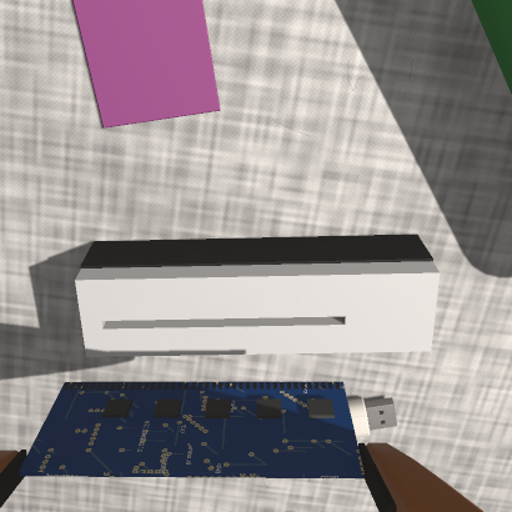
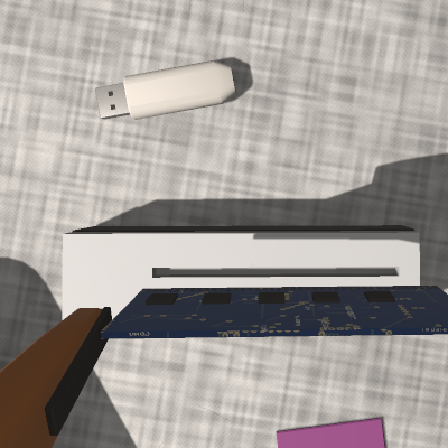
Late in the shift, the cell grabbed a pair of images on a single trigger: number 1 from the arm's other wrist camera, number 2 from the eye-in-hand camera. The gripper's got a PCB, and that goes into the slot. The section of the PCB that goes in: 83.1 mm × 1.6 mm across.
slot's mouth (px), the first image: (222, 322)
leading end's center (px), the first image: (202, 383)
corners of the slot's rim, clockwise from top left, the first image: (102, 320), (344, 316), (344, 324), (103, 328)
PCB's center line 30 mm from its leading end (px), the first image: (192, 454)
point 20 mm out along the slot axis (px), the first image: (221, 357)
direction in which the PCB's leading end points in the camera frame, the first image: [0.04, -0.32, 0.95]
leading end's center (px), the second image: (291, 289)
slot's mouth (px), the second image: (276, 272)
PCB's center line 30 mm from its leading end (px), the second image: (295, 322)
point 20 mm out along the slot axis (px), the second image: (274, 282)
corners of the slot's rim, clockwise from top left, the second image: (153, 267), (397, 266), (397, 276), (153, 277)
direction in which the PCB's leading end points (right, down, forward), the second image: [-0.04, -0.05, 1.00]
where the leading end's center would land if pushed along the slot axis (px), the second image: (290, 271)
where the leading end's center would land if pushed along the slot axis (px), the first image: (208, 323)
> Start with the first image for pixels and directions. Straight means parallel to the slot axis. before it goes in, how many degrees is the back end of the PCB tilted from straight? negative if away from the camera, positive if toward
+4°
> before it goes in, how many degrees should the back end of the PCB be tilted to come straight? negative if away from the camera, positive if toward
-4°
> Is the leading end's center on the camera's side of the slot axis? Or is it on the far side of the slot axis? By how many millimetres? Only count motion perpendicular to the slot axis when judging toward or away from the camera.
far side, 1 mm
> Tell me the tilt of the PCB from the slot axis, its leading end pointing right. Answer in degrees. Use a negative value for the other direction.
2
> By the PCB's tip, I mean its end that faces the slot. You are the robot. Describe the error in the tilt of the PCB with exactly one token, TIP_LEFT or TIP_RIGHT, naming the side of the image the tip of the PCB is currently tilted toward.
TIP_RIGHT
